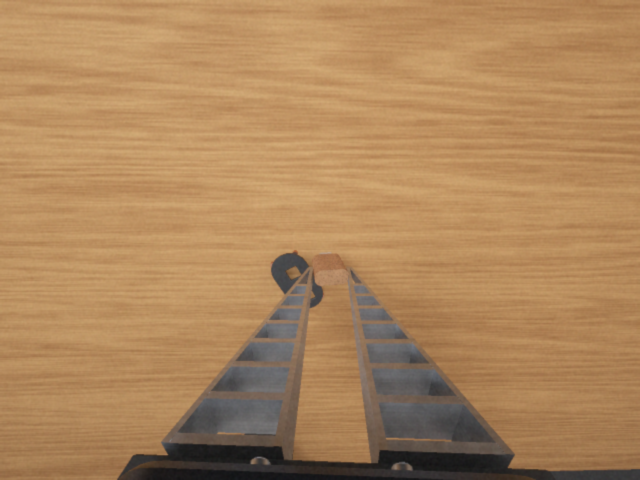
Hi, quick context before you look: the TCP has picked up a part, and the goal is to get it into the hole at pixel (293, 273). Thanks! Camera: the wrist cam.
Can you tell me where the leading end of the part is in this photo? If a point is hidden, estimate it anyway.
(325, 257)
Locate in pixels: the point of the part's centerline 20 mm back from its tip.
(328, 267)
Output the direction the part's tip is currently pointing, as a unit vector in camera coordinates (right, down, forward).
[-0.10, -0.30, 0.95]
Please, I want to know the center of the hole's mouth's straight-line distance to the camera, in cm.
19.8 cm
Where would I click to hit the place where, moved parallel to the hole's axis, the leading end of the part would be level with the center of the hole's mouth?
(325, 256)
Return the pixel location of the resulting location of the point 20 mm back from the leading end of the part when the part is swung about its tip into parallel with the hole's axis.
(326, 268)
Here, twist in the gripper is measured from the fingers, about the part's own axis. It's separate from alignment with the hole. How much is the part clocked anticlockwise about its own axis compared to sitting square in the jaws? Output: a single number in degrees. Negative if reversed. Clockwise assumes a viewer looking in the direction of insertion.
0
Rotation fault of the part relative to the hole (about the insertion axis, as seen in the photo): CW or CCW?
CW
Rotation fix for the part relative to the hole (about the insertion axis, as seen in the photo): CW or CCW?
CCW
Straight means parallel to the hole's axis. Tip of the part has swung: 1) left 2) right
1
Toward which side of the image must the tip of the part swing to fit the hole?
Right
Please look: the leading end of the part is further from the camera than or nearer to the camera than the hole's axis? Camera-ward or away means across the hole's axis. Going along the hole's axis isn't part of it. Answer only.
nearer
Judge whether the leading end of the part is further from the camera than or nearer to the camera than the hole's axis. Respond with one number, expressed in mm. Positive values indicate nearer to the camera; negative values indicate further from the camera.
19.7
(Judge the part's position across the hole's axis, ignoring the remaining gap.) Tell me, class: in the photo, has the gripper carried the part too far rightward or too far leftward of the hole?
It has carried it too far rightward.
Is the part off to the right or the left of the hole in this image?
The right
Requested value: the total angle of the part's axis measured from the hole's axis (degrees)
5
